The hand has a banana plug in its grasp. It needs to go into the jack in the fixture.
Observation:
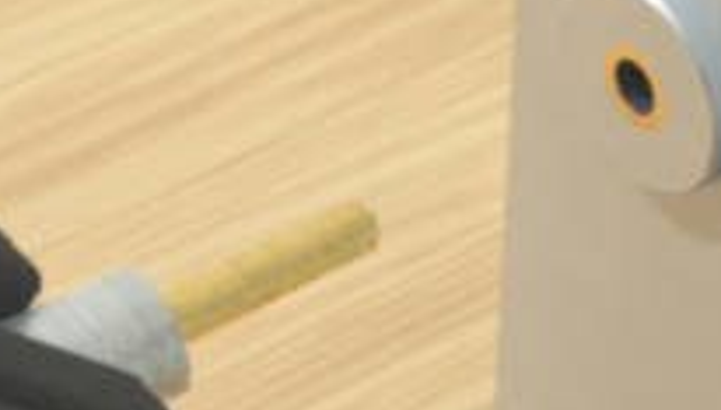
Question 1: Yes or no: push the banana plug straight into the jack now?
Yes. It's lined up and straight, so slide it straight in.
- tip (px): [367, 222]
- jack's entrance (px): [635, 87]
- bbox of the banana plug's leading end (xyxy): [356, 204, 379, 240]
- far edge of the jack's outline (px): [620, 94]
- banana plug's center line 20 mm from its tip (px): [125, 342]
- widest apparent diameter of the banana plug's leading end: 39 px
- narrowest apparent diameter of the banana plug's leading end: 17 px
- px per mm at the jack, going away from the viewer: 7.0
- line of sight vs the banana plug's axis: 64°
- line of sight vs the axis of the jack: 58°
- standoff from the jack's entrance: 25.1 mm
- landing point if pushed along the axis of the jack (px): [636, 89]
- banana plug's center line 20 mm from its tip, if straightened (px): [125, 342]
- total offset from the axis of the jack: 0.2 mm
